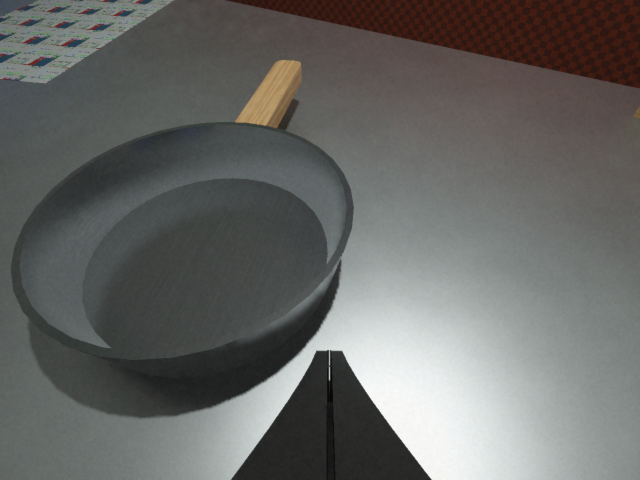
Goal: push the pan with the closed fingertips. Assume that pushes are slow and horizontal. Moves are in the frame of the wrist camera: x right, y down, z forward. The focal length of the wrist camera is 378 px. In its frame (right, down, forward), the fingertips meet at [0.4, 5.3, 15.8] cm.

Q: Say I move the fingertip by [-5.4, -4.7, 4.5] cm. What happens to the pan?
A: It slides along with almost no turn.
